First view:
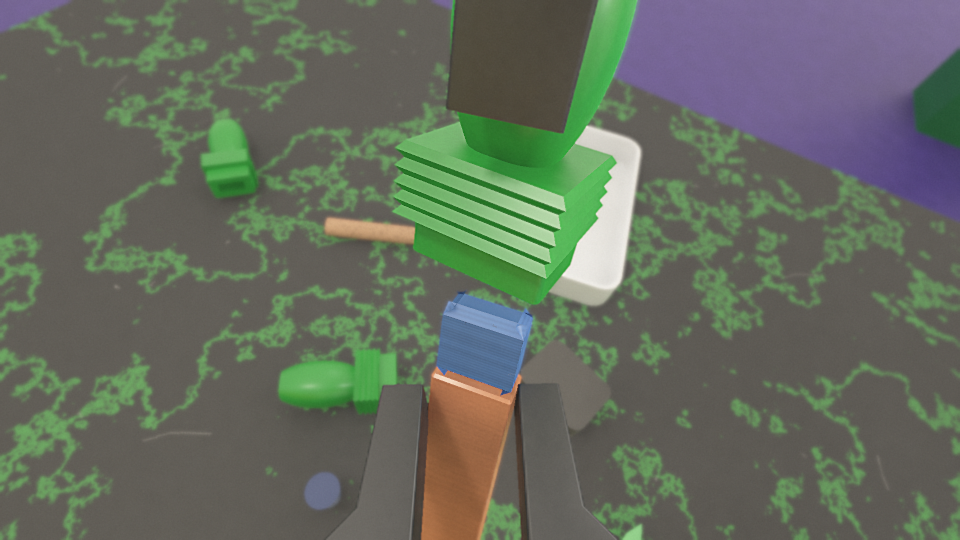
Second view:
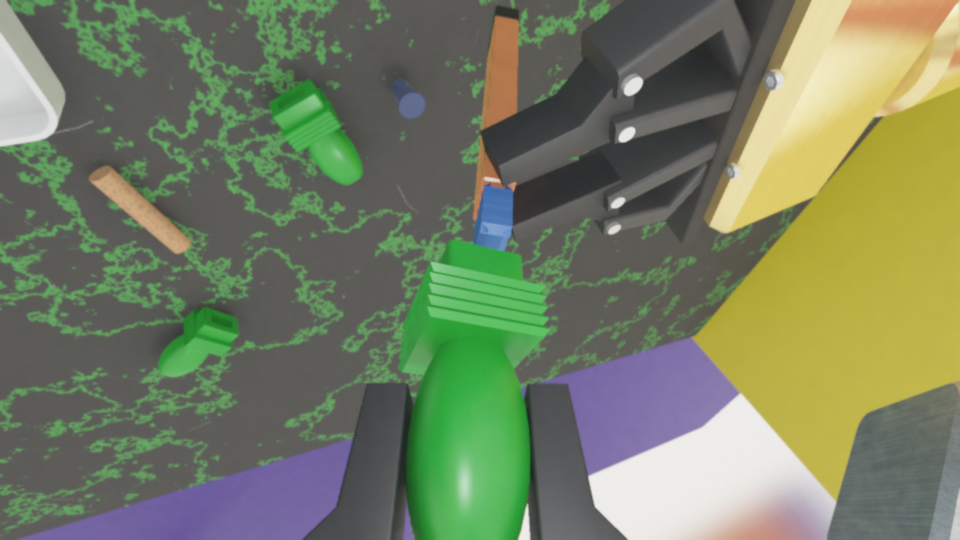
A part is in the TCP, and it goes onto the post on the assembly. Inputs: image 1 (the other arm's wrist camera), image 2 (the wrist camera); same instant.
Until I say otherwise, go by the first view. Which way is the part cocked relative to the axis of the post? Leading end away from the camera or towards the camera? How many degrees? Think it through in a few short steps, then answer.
If it were straight, the part would be seen about 62° from end-on
It's seen about 58° from end-on
Its back end leans 62 - 58 = 4° towards the camera, so its leading end points away from the camera
So: Away, 4°
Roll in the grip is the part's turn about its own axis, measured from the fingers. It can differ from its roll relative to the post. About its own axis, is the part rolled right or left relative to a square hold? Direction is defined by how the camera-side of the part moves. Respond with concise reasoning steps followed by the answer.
Across its leading end, its midline runs from (437, 232) to (555, 284)
Square in the fingers, that would run from (427, 241) to (560, 272)
So it's rolled about 19° left
So: Left
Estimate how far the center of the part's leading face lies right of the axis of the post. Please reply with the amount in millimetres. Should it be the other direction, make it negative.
-1.2
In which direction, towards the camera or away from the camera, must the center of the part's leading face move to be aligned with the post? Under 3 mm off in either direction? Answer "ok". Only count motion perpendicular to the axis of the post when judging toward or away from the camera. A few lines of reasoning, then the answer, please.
The first view: leading end at (493, 257), post at (490, 307)
The second view: leading end at (469, 278), post at (490, 250)
Let g be the gap along the axis, d the offset away from the first view's camera, and s the offset to the right in the first view
s ≈ -1.2 mm
In the first view it looks 9.7 mm out along the axis: 0.83 g + 0.56 d = 9.7
In the second view it looks -5.0 mm across the axis (right is positive): -1.0 d - 0.07 s = -5.0
Solving: g = 8.3 mm, d = 5.1 mm
So: Towards
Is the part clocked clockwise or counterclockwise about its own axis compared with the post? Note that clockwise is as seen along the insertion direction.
Clockwise
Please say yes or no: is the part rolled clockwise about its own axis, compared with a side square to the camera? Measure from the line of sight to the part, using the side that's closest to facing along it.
Yes
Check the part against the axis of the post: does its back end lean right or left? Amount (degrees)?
Right, 1°
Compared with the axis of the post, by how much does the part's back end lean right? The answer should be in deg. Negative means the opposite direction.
1
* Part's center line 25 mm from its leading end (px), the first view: (519, 128)
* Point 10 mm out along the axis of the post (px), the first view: (498, 262)
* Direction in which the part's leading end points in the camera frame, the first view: [-0.15, 0.82, 0.55]
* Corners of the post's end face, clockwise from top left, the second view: (481, 228), (511, 233), (498, 269), (472, 265)
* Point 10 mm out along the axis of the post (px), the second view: (488, 281)
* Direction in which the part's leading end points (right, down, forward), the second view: [0.00, -0.79, 0.61]
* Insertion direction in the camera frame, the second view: [0.06, -0.80, 0.59]
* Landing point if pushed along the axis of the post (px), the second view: (471, 252)
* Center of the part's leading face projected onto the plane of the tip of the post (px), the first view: (487, 292)
